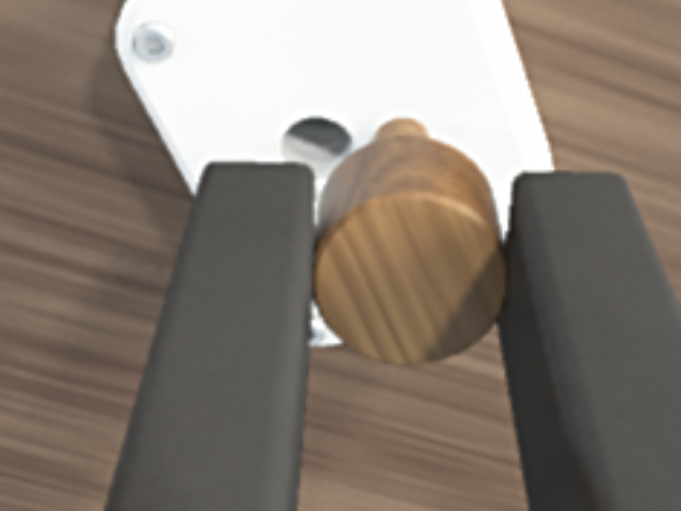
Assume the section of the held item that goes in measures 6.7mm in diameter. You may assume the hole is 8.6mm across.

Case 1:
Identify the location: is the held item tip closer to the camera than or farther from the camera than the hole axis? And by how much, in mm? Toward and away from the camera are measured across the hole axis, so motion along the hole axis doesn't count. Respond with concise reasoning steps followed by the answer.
Tip at (402, 144), hole at (316, 151)
Gap along the axis ≈ 0.7 mm
Pushed straight in, it lands at (402, 141)
Its miss has a component of 12.3 px closer to the camera
Scale that way ≈ 7.47 px/mm
Offset = 12.3 / 7.47 = 1.6 mm
Answer: Closer, 1.6 mm

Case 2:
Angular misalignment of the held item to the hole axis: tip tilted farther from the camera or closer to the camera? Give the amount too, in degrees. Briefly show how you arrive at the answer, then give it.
If it were straight, the held item would be seen about 33° from end-on
It's seen about 23° from end-on
Its tail end leans 33 - 23 = 10° closer to the camera, so its tip points farther from the camera
Answer: Farther, 10°

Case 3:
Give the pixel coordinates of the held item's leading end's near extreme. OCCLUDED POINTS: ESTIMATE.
(403, 116)

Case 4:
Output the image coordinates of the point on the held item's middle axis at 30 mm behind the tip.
(409, 275)

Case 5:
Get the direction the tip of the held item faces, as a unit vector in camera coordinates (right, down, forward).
[0.05, -0.50, 0.87]

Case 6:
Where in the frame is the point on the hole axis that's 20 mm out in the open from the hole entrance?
(308, 260)
